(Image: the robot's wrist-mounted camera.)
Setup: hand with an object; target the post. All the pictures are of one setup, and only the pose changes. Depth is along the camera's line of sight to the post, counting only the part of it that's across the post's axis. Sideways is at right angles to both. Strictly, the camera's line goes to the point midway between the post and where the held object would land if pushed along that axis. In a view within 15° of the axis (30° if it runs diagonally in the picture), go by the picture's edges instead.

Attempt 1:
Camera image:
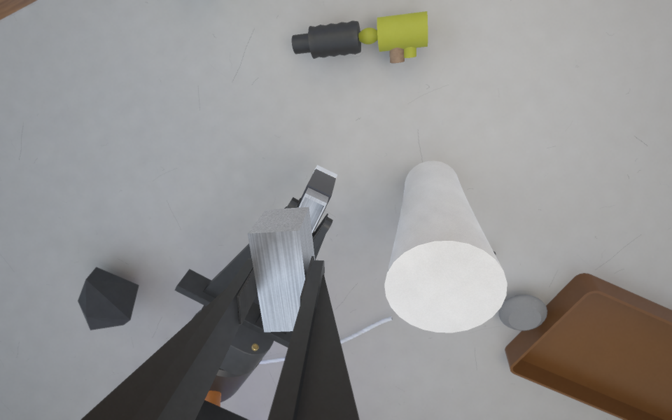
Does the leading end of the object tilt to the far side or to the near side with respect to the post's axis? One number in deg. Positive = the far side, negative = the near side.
-1

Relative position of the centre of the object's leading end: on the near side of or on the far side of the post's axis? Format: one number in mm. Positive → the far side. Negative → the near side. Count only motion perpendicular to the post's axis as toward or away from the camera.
-11

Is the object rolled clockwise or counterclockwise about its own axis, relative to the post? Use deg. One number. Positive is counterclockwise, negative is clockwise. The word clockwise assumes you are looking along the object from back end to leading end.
30

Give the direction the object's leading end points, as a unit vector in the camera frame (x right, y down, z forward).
[0.05, -0.32, 0.95]

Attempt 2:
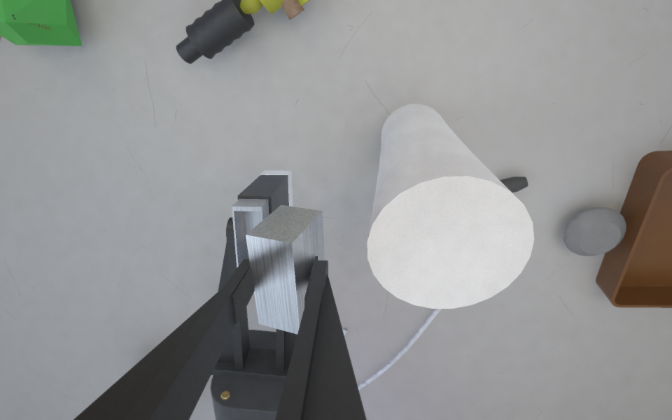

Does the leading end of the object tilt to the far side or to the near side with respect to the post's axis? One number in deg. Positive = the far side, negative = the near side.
-16

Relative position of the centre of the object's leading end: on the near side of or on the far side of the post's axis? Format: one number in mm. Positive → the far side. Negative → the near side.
-15

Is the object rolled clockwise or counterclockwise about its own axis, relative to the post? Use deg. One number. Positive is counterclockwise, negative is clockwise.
0

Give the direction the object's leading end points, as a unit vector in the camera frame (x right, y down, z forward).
[0.35, -0.41, 0.84]

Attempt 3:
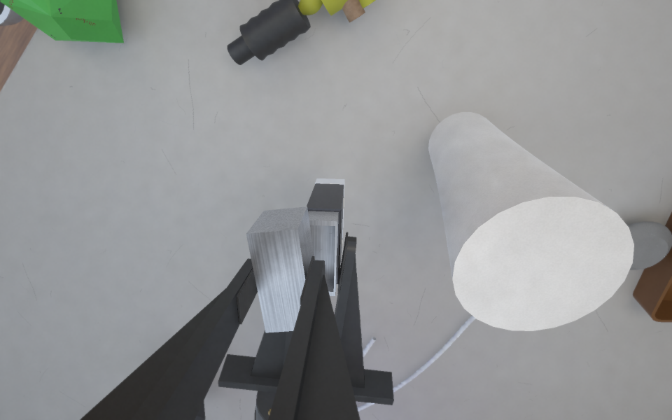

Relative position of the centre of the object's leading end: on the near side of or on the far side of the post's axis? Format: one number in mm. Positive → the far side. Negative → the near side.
-1

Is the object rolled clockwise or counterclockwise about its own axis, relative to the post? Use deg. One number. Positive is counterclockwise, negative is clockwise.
8

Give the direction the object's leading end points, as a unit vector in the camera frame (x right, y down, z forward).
[0.05, -0.30, 0.95]

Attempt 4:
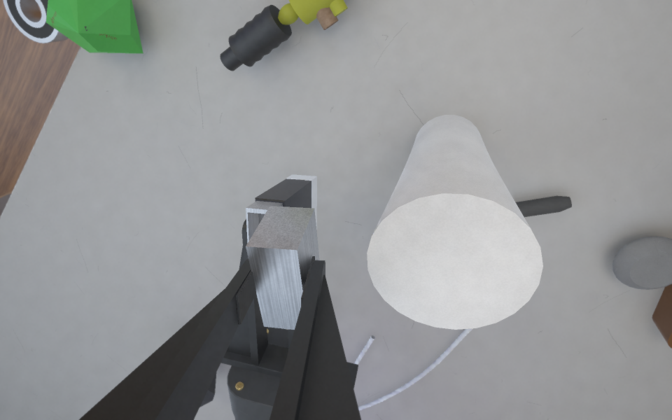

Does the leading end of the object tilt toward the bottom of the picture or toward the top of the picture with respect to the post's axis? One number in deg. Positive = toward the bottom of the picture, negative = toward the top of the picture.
-16

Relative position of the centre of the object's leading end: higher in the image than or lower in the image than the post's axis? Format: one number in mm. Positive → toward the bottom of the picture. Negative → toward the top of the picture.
-8

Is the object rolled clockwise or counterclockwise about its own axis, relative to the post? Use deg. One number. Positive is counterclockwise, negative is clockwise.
1

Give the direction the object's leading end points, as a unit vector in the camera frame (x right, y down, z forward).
[0.17, -0.54, 0.83]

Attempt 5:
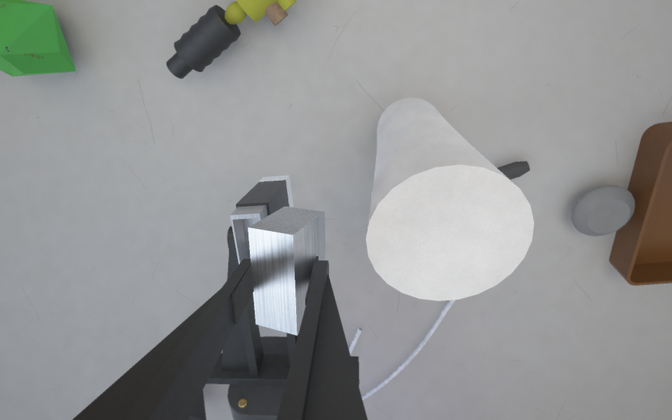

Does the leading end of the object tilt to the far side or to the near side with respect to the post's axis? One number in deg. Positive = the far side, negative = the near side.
-10

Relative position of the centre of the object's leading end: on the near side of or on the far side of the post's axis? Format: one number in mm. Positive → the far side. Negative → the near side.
-17

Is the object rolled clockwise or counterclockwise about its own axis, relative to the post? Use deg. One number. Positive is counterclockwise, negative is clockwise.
-5

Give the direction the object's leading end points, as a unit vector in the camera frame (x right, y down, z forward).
[0.38, -0.29, 0.88]

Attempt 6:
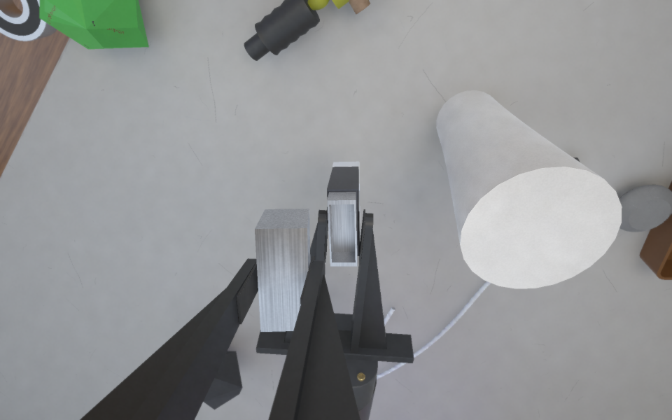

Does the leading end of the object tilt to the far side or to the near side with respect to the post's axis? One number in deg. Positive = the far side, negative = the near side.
7

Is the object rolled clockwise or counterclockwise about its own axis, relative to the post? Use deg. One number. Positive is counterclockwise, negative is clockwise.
-2

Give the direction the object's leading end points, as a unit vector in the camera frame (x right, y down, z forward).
[-0.05, -0.26, 0.96]

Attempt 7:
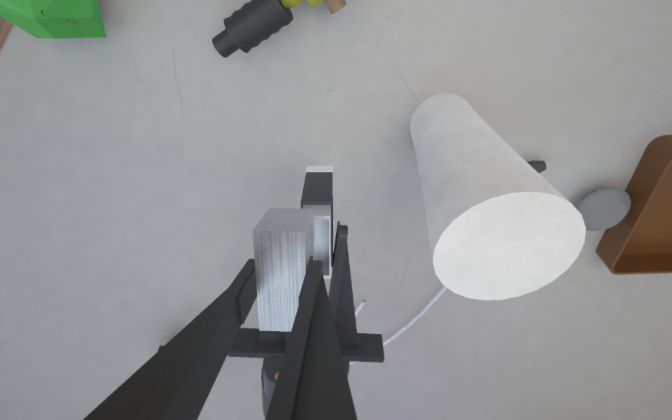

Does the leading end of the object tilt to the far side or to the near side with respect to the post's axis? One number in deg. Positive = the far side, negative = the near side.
6

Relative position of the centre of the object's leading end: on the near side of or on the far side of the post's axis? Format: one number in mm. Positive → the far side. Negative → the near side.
-9

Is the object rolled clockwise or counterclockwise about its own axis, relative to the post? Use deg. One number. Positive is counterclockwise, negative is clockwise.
0

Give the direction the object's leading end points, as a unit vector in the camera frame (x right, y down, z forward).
[0.05, -0.30, 0.95]

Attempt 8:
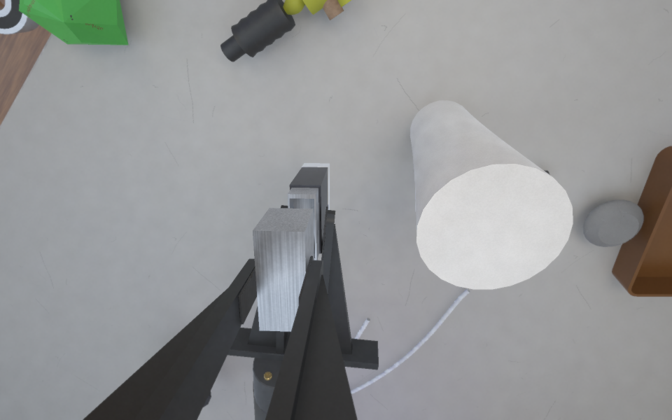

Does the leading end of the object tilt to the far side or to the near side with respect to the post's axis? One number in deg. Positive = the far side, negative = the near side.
0

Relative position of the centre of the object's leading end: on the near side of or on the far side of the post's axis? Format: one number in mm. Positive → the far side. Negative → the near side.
0

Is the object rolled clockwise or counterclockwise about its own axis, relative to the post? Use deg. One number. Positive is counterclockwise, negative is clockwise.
0

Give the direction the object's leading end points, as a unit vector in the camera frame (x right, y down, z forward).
[0.05, -0.30, 0.95]
